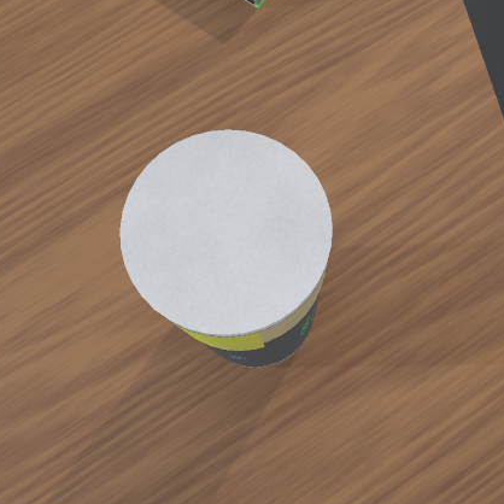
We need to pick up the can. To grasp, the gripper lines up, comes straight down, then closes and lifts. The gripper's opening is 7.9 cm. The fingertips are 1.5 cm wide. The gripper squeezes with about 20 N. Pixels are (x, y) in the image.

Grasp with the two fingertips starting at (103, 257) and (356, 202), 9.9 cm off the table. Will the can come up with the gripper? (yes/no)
yes
